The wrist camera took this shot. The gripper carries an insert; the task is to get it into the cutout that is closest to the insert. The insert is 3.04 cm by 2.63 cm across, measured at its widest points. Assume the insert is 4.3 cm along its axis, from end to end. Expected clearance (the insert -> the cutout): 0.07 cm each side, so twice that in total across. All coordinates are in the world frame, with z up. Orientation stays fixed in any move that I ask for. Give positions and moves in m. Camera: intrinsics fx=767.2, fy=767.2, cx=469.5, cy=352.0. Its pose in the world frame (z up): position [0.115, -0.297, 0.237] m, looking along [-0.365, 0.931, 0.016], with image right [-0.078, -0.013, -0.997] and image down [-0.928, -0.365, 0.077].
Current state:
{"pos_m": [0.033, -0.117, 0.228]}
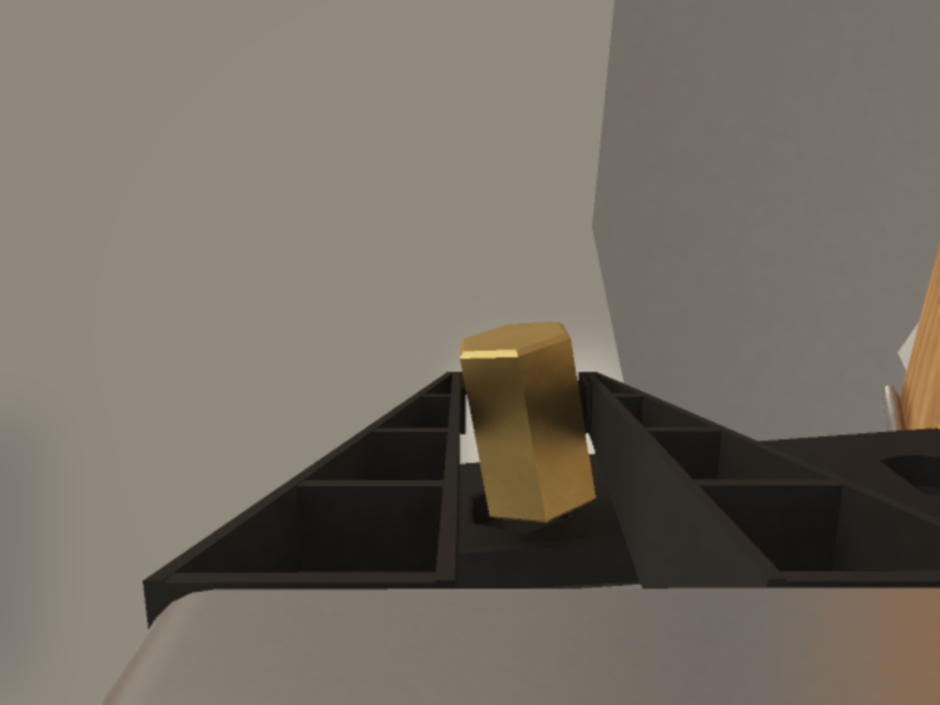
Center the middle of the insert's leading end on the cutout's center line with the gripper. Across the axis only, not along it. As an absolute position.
[0.031, -0.102, 0.232]
